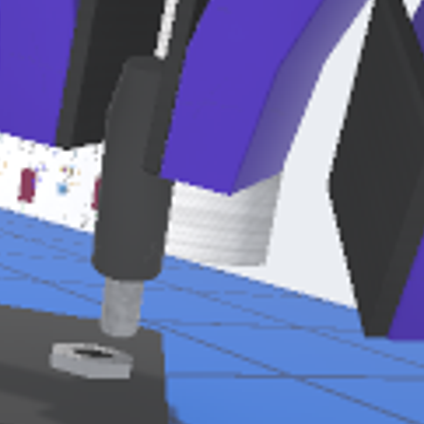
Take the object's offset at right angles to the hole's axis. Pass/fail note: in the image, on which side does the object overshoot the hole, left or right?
Right
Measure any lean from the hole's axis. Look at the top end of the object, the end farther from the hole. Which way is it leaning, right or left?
Left
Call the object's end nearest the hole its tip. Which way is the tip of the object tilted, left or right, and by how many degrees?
Right, 2 degrees
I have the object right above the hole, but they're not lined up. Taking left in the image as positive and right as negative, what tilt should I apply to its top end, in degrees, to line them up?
-2°
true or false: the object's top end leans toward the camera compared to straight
true
